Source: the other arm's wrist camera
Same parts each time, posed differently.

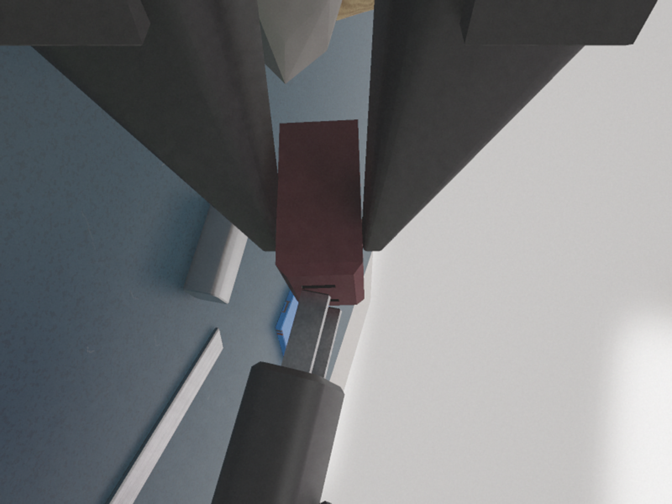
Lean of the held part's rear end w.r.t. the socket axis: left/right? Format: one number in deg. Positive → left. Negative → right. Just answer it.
15

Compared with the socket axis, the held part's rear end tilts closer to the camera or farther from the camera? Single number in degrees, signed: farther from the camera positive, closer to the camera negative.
2

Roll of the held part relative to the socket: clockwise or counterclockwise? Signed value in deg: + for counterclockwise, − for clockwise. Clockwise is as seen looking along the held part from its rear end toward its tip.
8

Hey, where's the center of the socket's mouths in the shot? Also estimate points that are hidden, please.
(321, 294)

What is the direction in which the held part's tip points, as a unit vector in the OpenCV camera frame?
[0.24, -0.92, 0.31]

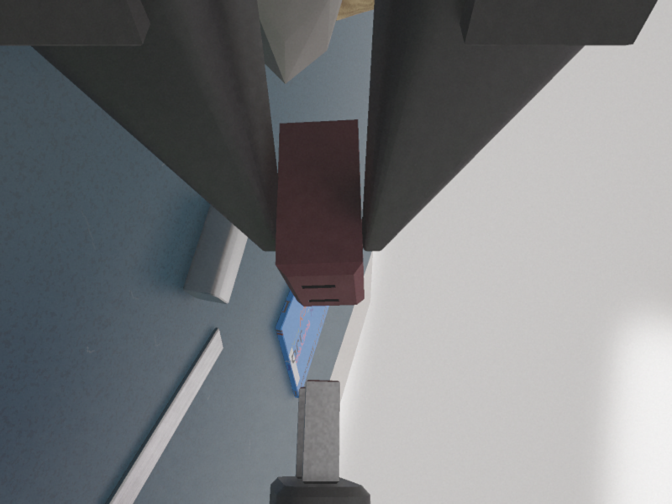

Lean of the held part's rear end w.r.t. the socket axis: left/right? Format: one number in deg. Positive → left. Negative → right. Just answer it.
2

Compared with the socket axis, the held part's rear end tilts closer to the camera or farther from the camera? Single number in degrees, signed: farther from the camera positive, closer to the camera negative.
-2

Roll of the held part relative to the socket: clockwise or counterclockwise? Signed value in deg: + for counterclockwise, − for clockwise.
-13

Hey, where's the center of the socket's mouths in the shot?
(321, 294)

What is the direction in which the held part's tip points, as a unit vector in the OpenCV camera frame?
[0.01, -0.93, 0.38]

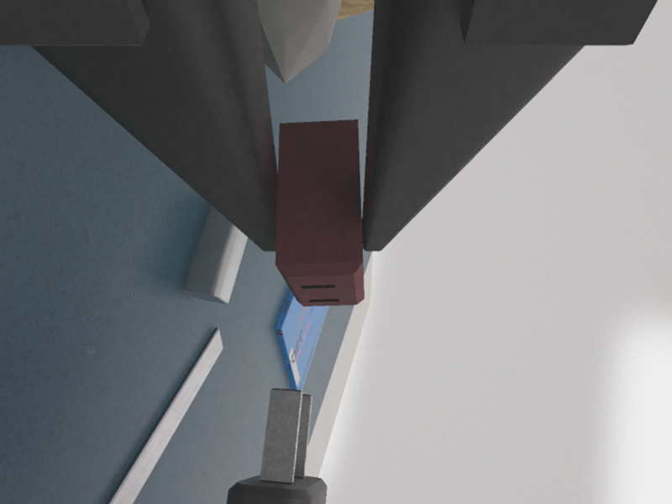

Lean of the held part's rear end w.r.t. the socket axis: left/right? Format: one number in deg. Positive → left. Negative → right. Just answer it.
6

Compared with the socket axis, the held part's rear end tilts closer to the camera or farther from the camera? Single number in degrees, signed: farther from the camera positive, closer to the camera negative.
0

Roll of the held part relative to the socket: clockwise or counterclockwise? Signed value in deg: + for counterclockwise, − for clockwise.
3

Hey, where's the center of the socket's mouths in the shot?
(321, 294)

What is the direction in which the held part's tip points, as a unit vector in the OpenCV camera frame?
[0.08, -0.93, 0.35]

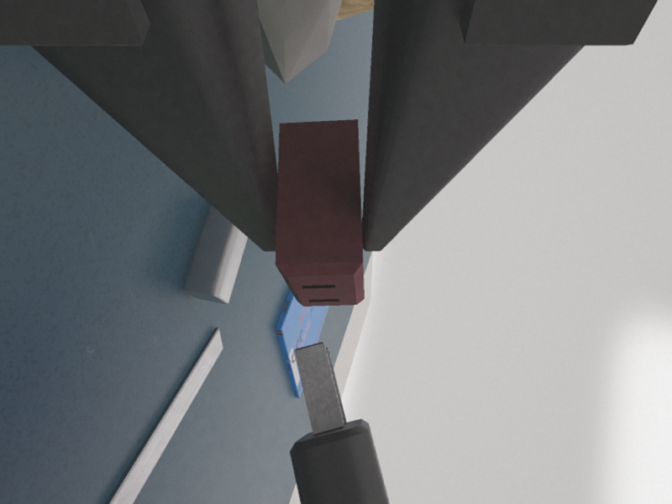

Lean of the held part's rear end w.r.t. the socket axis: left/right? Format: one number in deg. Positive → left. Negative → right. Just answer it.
-14

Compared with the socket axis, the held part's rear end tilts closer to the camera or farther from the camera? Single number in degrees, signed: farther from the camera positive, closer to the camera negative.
2

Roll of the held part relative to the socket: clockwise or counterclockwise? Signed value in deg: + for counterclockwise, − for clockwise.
0

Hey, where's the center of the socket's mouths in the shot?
(321, 294)

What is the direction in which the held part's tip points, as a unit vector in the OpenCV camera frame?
[-0.25, -0.92, 0.29]

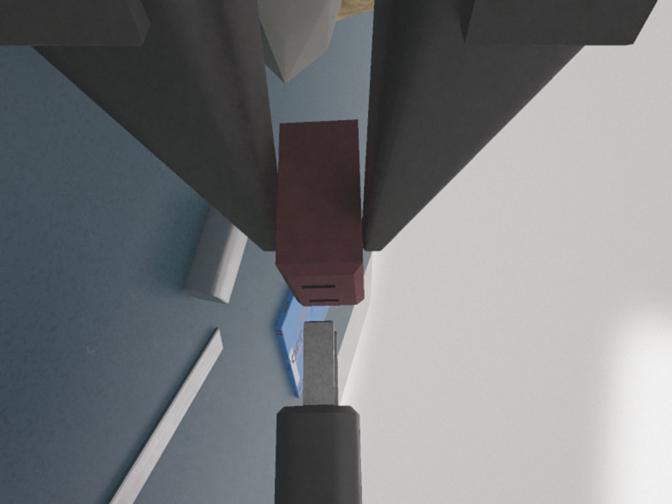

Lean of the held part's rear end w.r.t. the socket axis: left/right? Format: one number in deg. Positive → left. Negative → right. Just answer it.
0

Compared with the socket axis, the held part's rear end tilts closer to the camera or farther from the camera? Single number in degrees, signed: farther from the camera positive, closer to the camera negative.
0

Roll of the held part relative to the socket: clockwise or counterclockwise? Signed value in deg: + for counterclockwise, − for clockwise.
0

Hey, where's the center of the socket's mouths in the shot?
(321, 294)

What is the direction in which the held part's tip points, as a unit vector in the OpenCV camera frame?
[-0.02, -0.94, 0.34]

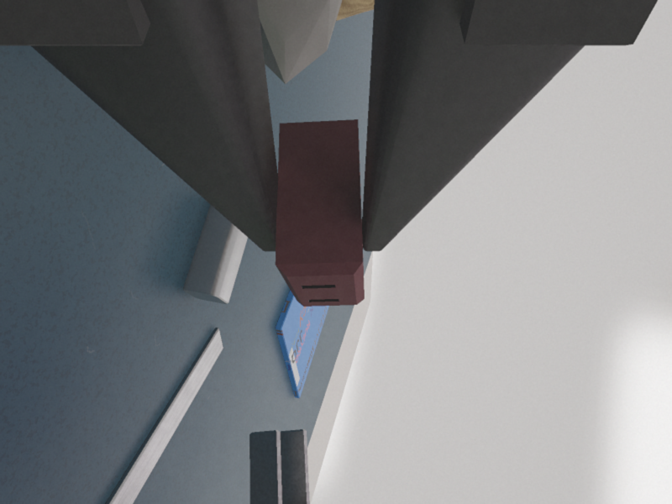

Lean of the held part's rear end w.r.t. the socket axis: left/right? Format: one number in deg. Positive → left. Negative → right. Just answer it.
-3

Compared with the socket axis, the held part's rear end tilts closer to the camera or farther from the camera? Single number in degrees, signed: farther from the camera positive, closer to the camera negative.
-2

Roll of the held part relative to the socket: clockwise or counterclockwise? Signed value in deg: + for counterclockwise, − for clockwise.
18

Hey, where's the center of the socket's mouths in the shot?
(321, 294)

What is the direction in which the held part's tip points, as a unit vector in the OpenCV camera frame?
[-0.07, -0.93, 0.36]

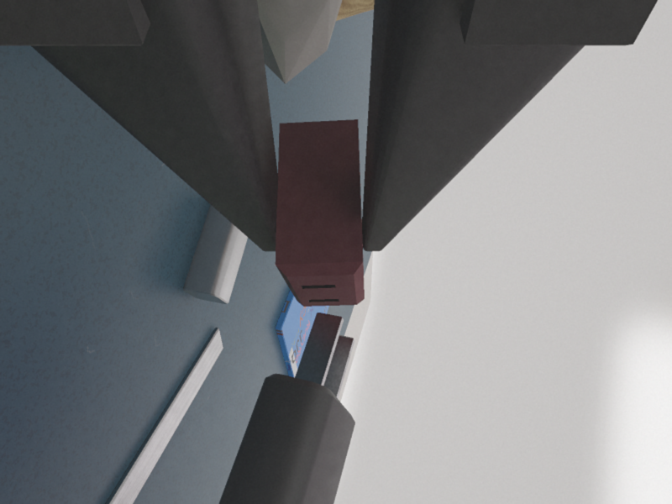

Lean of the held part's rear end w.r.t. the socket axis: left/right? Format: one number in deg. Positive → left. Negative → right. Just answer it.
18

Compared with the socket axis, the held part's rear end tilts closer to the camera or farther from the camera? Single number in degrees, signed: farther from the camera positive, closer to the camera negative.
-9

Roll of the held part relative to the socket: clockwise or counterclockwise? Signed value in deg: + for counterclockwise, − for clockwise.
12

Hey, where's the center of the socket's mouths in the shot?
(321, 294)

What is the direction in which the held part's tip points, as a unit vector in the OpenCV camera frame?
[0.29, -0.84, 0.46]

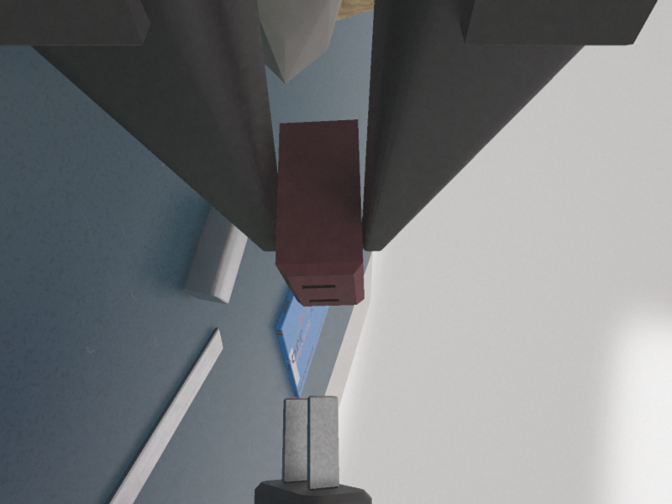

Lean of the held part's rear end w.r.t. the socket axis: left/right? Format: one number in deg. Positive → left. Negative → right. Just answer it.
0

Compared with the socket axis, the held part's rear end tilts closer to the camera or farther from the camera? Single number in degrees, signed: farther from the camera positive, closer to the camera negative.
1

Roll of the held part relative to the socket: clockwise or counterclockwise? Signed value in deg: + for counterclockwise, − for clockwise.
-32

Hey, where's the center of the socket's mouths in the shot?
(321, 294)

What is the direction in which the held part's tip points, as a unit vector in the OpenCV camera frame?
[-0.01, -0.94, 0.33]
